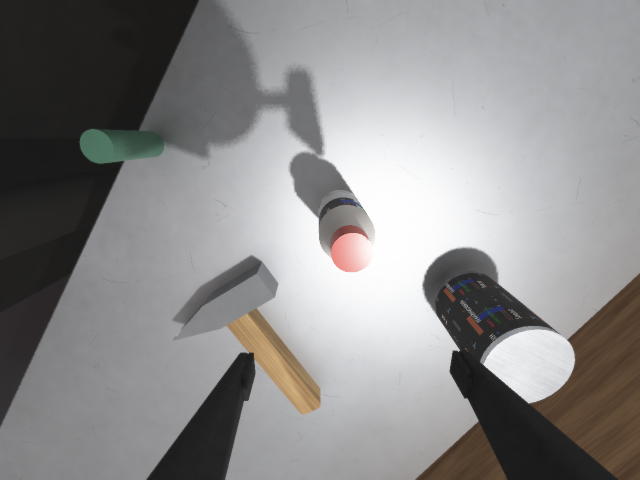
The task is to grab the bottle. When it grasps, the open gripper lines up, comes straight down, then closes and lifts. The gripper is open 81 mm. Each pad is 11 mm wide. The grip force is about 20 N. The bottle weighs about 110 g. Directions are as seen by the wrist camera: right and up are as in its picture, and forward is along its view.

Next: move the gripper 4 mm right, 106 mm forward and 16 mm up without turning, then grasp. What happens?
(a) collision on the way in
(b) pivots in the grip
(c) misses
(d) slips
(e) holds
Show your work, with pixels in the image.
Open fingertips: [290, 285] and [397, 284]
Their height above the table: 103 mm
Way in: clear.
Between the pads: nothing. They close 14 mm to the side of it.
Answer: c

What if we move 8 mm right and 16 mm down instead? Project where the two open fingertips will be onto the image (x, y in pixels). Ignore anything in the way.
[273, 401] and [469, 399]

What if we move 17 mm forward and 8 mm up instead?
[261, 330] and [434, 329]
